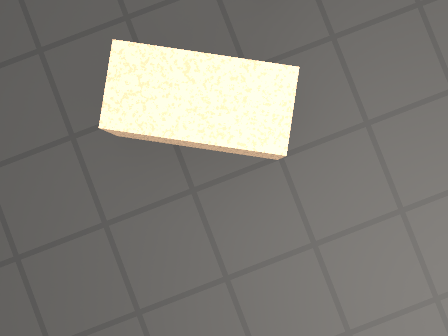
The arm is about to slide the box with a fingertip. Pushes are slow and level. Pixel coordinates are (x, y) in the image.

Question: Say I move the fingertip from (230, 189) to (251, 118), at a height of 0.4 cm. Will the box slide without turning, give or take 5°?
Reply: No
